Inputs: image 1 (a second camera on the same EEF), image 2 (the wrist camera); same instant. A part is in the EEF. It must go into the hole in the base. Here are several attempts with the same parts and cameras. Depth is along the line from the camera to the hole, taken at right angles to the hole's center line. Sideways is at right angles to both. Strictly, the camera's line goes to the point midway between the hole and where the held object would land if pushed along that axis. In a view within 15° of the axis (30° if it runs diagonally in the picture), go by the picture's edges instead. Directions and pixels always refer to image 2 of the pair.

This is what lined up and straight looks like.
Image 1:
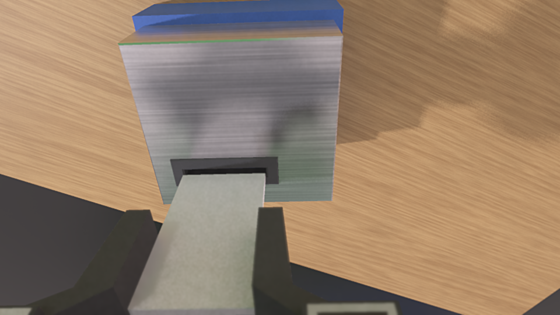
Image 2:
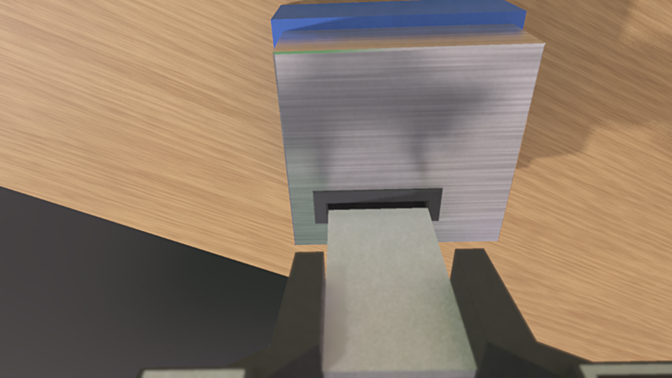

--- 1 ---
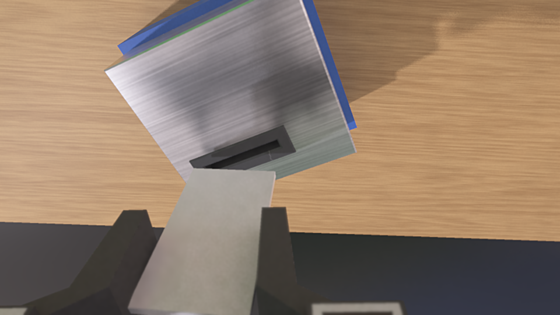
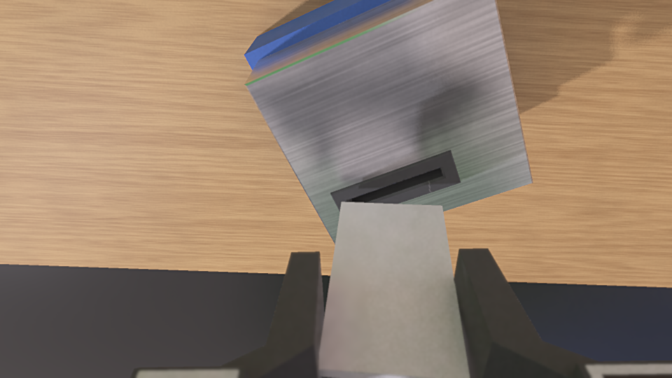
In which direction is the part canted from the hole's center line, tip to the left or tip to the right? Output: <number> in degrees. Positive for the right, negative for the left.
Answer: 6
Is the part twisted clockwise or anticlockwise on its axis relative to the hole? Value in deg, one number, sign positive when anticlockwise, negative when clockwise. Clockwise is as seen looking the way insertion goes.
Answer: -21
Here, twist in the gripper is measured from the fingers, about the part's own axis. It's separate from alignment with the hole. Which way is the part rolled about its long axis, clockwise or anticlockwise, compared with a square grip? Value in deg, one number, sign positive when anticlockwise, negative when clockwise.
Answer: 0
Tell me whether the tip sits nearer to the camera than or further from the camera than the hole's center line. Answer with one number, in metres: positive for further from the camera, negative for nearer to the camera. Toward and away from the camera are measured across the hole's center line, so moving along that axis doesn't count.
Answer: 0.001
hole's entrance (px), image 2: x=395, y=189
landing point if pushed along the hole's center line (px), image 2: x=388, y=192

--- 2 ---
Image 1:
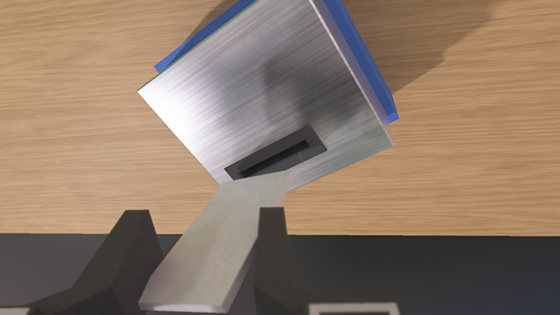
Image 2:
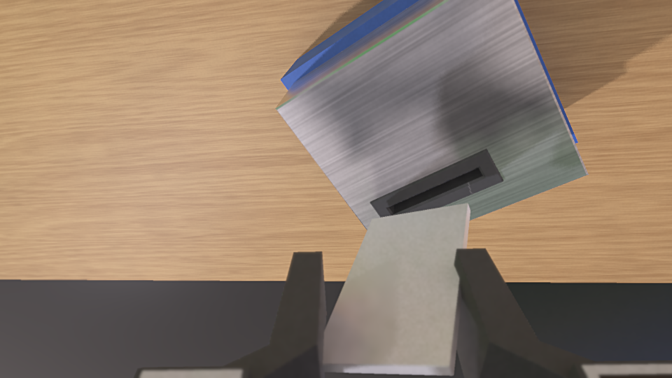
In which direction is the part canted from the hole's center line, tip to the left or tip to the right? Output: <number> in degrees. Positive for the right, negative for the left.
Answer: 10
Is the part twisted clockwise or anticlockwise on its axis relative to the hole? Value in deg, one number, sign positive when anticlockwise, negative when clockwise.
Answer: -10
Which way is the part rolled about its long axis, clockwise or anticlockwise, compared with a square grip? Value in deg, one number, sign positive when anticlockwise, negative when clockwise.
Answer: 22
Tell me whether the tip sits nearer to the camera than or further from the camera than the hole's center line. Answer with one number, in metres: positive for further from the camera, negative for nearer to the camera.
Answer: 0.002
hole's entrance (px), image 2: x=433, y=193
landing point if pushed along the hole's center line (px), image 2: x=418, y=200

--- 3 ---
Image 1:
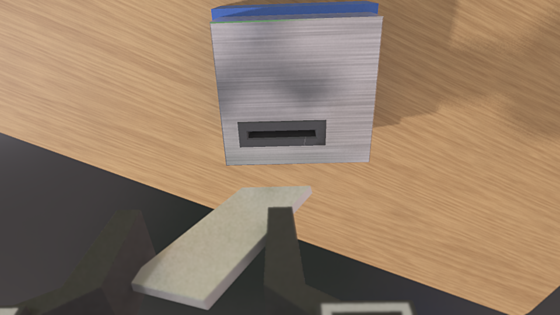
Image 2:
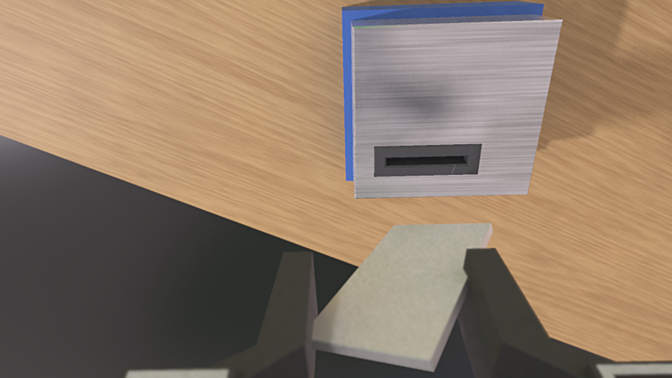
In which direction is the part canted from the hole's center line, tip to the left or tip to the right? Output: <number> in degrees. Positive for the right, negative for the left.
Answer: 26
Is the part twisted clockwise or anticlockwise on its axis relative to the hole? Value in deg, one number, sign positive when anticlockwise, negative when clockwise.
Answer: 17
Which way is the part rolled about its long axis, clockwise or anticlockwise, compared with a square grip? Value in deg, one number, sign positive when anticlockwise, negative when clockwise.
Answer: 16
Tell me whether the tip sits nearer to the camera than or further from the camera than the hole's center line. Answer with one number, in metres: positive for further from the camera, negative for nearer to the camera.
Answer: 0.004
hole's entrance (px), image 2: x=427, y=161
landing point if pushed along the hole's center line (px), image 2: x=419, y=175

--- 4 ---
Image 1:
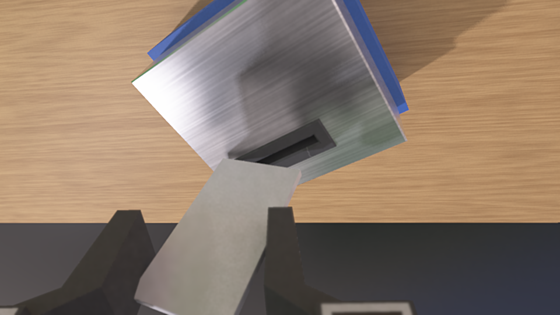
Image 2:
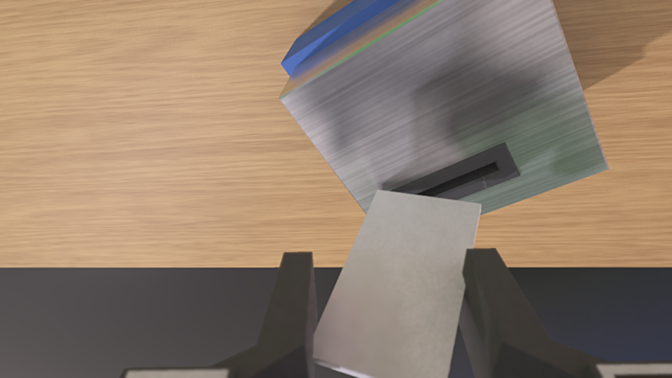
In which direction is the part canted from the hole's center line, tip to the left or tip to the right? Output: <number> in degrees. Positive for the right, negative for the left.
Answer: 16
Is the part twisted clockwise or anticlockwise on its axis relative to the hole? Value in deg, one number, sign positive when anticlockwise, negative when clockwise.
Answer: -25
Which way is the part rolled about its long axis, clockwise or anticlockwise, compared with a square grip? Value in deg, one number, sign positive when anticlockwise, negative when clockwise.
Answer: 9
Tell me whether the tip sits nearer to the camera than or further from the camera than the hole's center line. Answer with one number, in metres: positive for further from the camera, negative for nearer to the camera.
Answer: 0.000
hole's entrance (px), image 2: x=446, y=187
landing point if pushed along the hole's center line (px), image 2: x=426, y=190

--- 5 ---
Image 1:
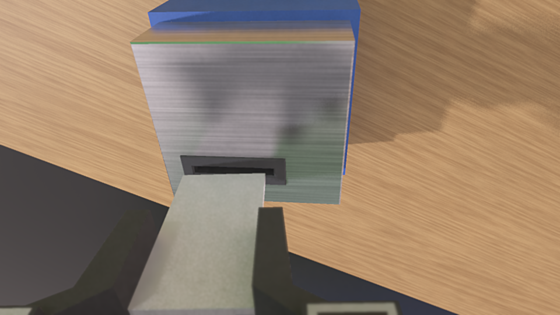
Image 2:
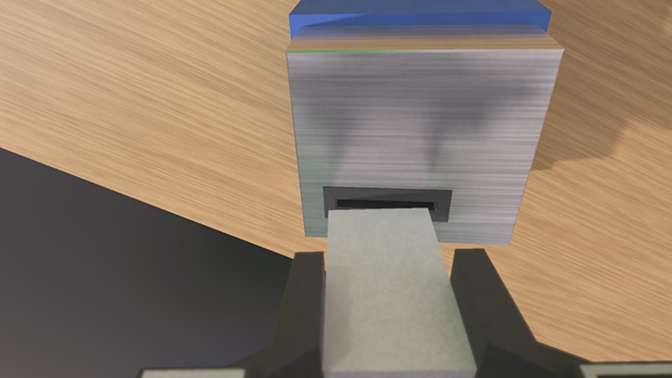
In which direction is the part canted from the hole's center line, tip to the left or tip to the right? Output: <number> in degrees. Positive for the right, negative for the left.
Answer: -5
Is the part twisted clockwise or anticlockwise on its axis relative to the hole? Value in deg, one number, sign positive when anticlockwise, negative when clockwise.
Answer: 0
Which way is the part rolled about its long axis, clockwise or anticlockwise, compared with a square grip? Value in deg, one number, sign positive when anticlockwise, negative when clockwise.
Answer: 0
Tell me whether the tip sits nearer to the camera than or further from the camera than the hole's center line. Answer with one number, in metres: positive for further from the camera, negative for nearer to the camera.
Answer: 0.000
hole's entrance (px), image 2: x=385, y=206
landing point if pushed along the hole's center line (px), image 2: x=378, y=204
